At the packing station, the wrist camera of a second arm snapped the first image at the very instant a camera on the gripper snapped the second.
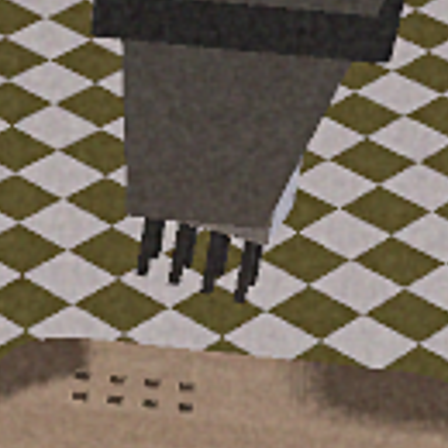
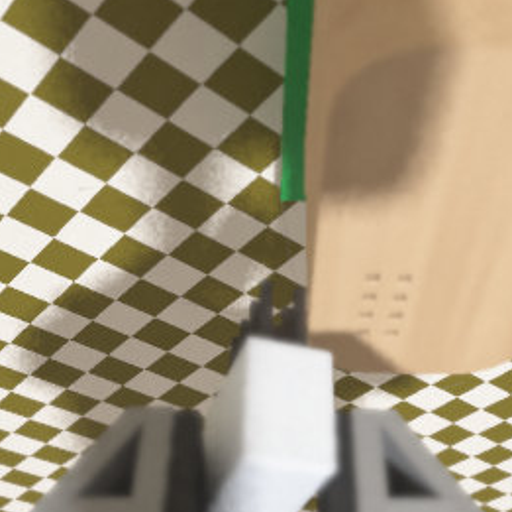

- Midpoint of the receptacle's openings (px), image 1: (132, 390)
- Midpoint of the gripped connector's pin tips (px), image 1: (196, 278)
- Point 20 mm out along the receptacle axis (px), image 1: (160, 215)
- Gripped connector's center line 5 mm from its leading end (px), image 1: (203, 235)
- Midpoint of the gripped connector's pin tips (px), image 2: (266, 316)
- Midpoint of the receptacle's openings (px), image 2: (382, 307)
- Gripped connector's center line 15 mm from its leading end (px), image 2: (263, 448)
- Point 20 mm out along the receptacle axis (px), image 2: (396, 471)
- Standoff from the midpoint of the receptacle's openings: 5 mm
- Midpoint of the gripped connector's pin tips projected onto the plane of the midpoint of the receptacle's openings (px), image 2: (267, 277)
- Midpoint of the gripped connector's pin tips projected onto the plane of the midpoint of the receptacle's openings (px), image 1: (188, 321)
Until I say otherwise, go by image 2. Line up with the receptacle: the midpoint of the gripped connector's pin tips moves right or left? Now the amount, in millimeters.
Right, 13 mm
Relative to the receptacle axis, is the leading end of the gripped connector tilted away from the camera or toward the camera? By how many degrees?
0°
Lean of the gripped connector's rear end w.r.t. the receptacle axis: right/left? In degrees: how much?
0°
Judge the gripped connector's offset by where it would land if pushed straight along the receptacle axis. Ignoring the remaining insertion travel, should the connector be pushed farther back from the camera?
Yes.
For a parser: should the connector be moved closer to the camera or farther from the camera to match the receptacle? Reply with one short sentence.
It should be moved farther from the camera.
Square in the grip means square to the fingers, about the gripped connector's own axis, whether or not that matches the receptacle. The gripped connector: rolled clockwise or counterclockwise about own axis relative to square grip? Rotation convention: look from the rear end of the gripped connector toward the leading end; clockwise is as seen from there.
Clockwise
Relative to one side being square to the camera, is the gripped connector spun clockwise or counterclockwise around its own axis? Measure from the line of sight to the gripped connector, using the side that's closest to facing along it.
Clockwise
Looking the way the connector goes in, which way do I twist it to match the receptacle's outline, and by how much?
Counterclockwise, 17°
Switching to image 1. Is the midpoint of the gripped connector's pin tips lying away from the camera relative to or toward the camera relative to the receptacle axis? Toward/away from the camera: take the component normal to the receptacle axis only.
Away
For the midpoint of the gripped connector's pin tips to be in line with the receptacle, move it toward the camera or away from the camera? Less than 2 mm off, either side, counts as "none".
Toward
